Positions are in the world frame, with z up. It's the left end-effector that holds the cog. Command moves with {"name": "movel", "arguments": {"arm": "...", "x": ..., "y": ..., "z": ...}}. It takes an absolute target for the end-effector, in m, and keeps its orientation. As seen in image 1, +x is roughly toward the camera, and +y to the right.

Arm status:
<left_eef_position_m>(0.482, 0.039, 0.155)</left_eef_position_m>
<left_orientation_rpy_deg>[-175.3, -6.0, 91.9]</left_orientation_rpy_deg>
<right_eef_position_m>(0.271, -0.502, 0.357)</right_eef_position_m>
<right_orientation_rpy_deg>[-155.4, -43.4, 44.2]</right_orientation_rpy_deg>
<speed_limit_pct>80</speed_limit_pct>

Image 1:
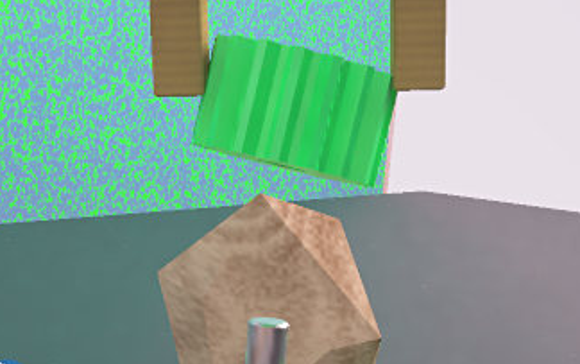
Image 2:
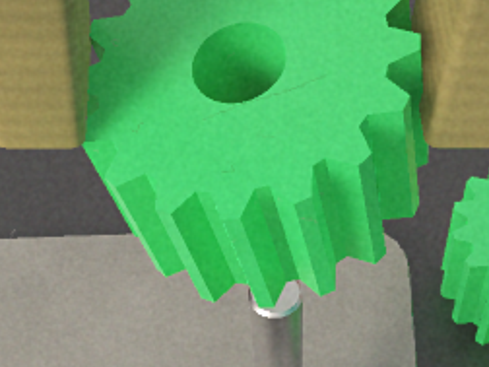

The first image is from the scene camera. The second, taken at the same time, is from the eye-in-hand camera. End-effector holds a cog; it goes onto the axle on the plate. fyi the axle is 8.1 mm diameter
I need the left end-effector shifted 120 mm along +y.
{"name": "movel", "arguments": {"arm": "left", "x": 0.482, "y": 0.159, "z": 0.155}}
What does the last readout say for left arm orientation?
[-175.3, -6.0, 91.9]
